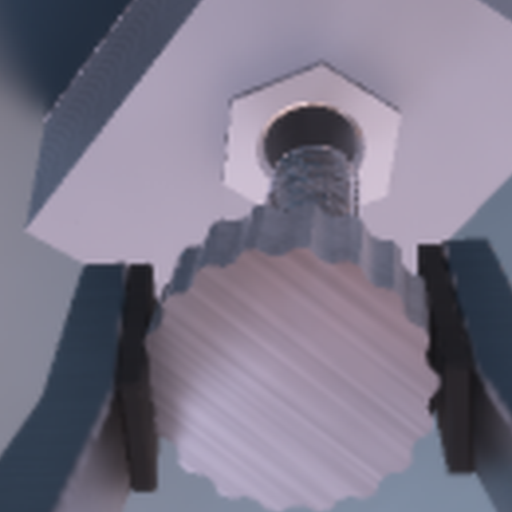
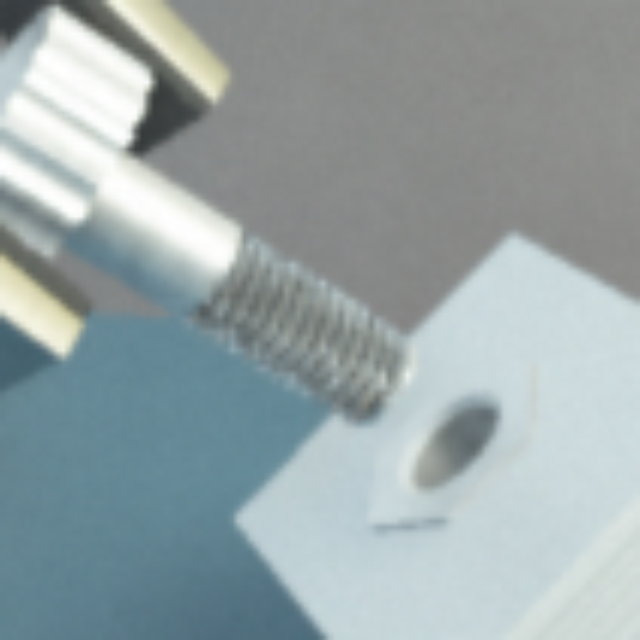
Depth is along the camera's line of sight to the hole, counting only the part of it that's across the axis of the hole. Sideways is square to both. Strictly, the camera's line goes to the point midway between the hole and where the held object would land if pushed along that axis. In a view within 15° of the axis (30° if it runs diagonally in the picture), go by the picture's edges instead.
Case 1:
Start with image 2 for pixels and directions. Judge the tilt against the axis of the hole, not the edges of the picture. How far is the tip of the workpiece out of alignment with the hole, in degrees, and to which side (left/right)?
12.4 degrees, right
